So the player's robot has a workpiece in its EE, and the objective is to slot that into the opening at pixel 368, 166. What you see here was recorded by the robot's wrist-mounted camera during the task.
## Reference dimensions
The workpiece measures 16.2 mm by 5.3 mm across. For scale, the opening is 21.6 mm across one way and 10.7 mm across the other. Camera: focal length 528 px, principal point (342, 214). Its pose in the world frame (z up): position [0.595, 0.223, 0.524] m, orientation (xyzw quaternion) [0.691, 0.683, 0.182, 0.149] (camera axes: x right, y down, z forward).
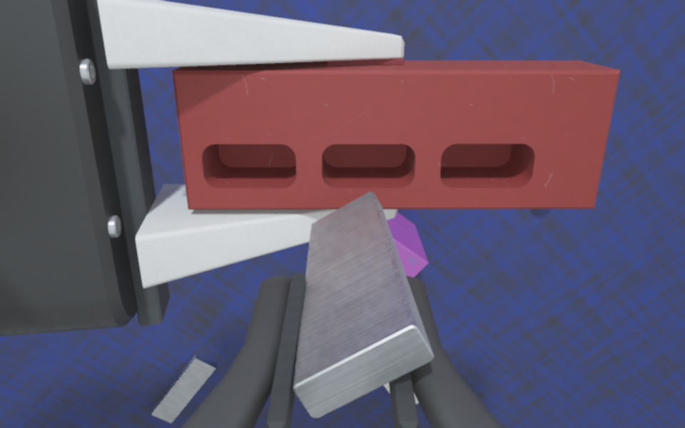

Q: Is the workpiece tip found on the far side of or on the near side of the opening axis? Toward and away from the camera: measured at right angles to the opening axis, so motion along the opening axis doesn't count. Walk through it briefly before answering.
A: Tip at (346, 216), opening at (368, 166)
Gap along the axis ≈ 6.7 mm
Pushed straight in, it lands at (346, 206)
Its miss has a component of 37.7 px to the far side
Scale that way ≈ 4.02 px/mm
Offset = 37.7 / 4.02 = 9.4 mm
=> far side

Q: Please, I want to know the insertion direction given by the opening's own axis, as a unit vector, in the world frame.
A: [0.09, 0.04, -0.99]

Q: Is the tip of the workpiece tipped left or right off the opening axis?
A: left

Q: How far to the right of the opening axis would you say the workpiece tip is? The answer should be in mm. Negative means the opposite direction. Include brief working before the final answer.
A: Tip at (346, 216), opening at (368, 166)
Gap along the axis ≈ 6.7 mm
Pushed straight in, it lands at (346, 206)
Its miss has a component of 25.9 px left
Scale that way ≈ 4.25 px/mm
Offset = 25.9 / 4.25 = 6.1 mm
=> -6.1

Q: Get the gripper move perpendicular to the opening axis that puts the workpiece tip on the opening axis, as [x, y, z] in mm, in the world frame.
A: [-9.9, 5.2, -0.7]

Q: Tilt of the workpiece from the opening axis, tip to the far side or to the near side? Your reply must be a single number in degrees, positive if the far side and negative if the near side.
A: 5

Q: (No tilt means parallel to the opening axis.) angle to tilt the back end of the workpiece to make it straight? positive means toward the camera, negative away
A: -5°

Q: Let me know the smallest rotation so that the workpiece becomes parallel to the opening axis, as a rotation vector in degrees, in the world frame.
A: [1, 5, 0]

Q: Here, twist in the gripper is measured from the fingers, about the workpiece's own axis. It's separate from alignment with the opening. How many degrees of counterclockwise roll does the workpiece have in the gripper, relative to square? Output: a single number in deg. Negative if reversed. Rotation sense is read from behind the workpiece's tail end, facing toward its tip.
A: 30

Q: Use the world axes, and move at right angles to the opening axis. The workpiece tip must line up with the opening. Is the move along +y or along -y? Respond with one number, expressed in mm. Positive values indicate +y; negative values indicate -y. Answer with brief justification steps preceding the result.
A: Move right ≈ 6.1 mm, along [-0.10, 0.99, 0.03]
Move to the far side ≈ -9.4 mm, along [0.99, 0.10, 0.10]
y: 6.1 × 0.99 + -9.4 × 0.1 = 5.1 mm
=> 5.1

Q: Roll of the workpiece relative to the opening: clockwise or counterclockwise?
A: counterclockwise

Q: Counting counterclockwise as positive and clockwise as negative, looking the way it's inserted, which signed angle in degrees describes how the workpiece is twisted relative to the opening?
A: 30°
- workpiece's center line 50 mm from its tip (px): (357, 323)
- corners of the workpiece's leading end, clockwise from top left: (309, 224), (372, 189), (383, 209), (321, 243)
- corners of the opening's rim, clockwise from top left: (321, 144), (416, 143), (413, 188), (322, 188)
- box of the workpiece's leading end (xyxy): [309, 189, 383, 243]
